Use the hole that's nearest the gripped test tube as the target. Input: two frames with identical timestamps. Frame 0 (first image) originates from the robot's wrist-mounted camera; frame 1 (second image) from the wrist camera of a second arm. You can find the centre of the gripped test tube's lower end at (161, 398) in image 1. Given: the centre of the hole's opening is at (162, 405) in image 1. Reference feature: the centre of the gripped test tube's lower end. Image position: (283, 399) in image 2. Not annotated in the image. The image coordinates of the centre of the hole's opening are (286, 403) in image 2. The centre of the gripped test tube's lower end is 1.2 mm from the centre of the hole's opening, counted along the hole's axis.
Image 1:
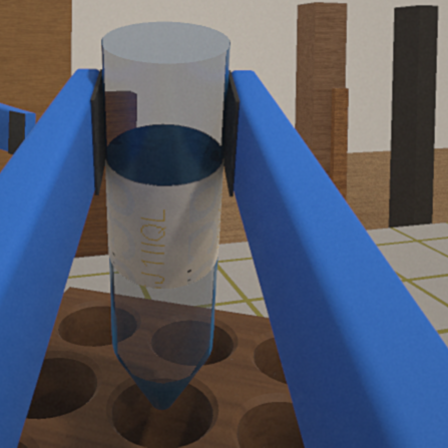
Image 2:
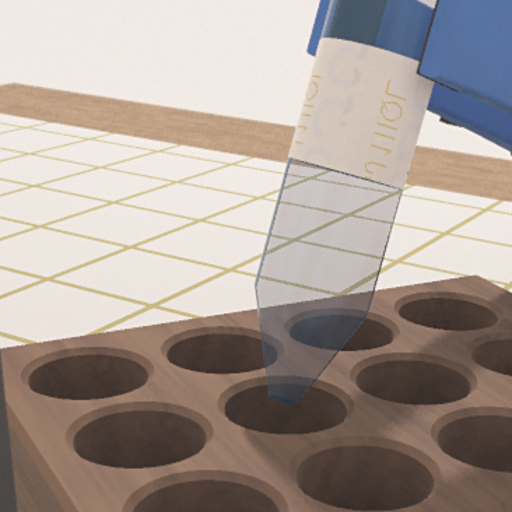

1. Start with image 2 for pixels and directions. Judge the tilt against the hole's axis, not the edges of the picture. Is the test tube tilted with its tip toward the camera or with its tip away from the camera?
It's tilted 13.8° with its tip toward the camera.

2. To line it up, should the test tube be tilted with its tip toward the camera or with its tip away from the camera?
Tilt it 13.8° with its tip away from the camera.

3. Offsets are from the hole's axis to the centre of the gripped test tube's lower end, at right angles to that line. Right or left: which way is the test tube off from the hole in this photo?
It's off to the left.

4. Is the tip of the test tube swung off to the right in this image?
No.

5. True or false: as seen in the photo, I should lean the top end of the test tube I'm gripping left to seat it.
True

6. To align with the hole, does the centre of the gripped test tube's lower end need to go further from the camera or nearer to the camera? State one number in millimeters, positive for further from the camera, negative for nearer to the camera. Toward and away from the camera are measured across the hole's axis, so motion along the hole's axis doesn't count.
1
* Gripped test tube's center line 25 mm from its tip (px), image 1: (162, 331)
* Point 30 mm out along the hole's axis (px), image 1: (163, 298)
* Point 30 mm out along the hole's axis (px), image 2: (289, 278)
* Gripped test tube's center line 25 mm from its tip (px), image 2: (312, 293)
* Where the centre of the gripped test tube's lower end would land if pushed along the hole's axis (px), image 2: (283, 404)
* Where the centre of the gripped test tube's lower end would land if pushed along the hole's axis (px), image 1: (161, 402)
